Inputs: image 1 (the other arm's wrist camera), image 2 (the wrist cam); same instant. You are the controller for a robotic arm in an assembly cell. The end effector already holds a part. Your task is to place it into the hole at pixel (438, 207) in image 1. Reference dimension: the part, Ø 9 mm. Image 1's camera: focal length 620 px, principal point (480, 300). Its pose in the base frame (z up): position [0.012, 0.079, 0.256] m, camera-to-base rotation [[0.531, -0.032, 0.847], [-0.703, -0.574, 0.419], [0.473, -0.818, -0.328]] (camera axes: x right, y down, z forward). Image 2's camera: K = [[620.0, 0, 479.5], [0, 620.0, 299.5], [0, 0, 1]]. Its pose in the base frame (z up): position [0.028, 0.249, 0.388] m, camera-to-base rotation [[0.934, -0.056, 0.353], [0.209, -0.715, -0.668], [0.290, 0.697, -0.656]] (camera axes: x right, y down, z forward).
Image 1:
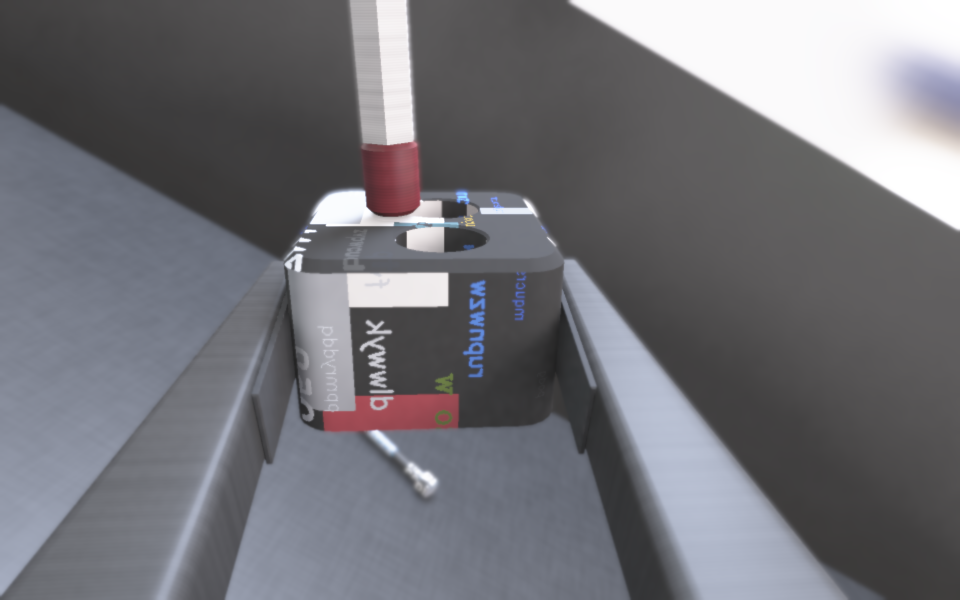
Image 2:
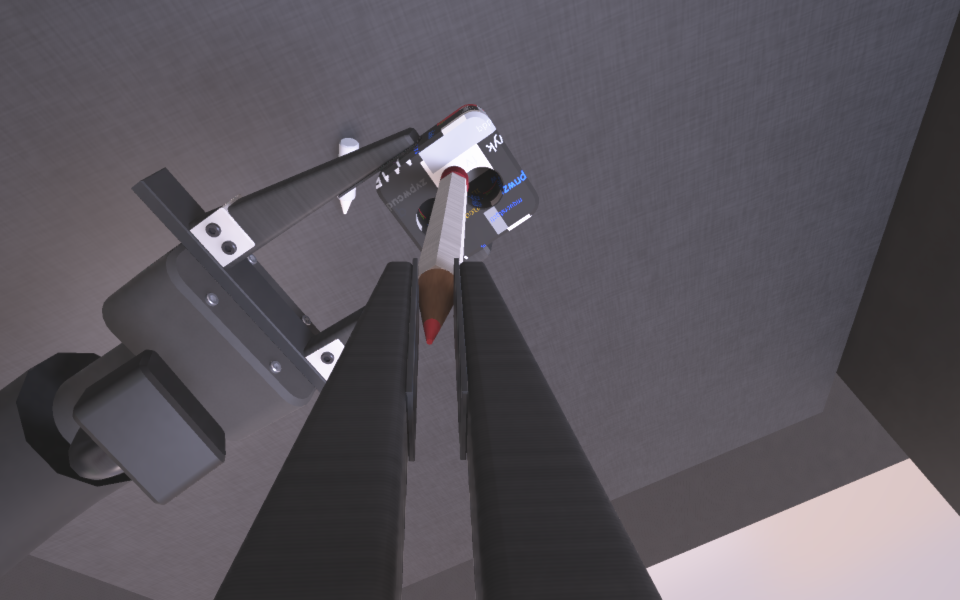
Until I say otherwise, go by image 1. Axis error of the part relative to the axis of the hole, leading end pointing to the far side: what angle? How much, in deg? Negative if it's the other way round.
3

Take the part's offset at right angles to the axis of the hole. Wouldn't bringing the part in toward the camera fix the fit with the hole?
No

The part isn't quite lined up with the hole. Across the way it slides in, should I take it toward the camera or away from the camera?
away

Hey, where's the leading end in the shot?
(393, 210)

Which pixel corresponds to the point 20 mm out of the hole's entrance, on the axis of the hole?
(438, 89)

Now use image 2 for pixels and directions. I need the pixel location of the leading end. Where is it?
(454, 179)

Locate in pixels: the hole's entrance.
(482, 188)

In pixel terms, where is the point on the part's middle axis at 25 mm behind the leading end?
(452, 196)

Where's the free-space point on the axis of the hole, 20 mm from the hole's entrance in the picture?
(486, 202)

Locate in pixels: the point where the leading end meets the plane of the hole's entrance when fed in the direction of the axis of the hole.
(454, 178)

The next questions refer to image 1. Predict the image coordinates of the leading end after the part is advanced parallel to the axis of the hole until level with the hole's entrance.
(394, 216)
